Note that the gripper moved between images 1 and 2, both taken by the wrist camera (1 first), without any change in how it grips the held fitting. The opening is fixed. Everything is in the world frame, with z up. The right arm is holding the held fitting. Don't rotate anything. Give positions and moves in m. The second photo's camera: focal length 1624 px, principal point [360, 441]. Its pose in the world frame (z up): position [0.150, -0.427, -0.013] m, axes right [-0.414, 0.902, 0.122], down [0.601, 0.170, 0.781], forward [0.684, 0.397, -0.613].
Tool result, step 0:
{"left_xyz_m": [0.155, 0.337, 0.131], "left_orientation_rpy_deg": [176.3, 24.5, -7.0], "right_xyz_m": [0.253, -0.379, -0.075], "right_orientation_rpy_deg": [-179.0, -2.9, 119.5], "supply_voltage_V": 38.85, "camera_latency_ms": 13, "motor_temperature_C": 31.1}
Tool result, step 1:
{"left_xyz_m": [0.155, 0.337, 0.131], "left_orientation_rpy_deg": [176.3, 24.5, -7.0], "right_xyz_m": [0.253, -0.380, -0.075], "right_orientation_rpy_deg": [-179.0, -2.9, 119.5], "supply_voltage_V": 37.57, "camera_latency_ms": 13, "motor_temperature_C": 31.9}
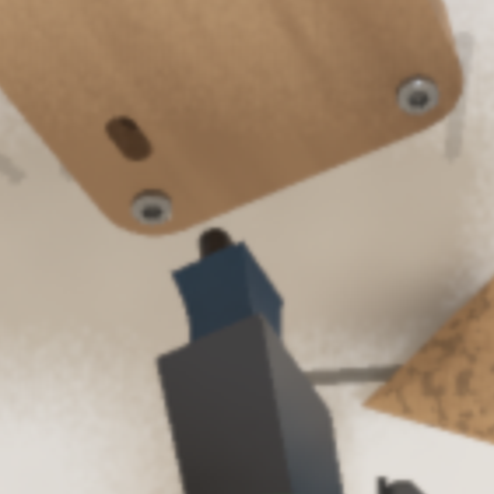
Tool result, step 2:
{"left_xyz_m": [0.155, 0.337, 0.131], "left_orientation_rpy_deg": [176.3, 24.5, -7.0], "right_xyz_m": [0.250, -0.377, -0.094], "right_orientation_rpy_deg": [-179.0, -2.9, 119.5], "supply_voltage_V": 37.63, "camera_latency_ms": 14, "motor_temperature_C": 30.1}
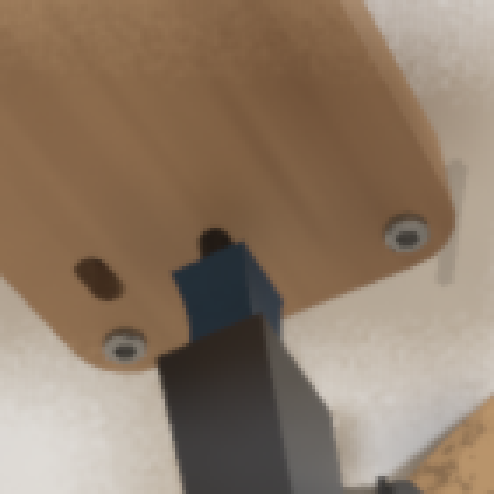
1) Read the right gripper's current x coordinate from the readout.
0.250
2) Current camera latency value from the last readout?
14 ms
